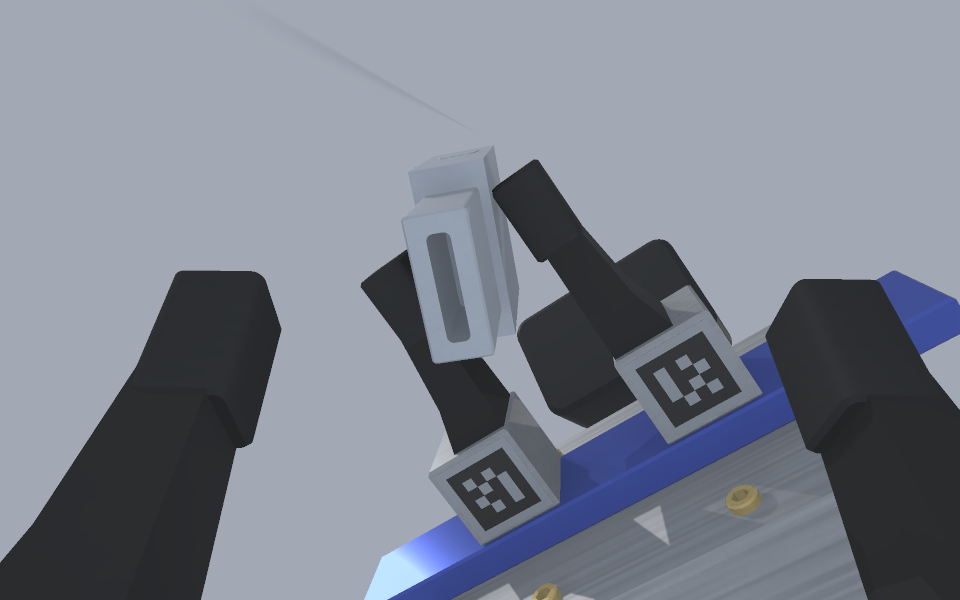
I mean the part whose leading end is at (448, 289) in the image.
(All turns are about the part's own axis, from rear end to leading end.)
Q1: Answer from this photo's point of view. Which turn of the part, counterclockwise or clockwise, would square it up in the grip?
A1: Counterclockwise

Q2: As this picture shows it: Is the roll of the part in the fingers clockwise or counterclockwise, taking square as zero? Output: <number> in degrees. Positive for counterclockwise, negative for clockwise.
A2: -25

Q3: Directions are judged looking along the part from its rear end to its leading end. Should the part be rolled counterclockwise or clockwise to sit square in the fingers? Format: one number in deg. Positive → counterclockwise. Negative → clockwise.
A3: -25

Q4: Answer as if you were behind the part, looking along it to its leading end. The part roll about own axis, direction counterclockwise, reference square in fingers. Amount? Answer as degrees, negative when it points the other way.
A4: 25
